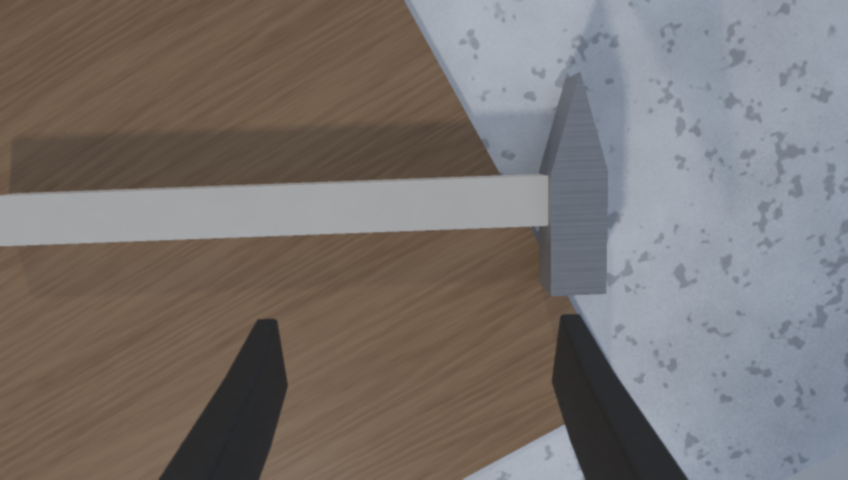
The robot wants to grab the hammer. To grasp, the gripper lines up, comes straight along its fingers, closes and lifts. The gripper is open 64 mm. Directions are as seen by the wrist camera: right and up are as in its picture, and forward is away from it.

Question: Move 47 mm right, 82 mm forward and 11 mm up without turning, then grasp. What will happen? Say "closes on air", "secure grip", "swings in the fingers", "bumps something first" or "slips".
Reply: secure grip
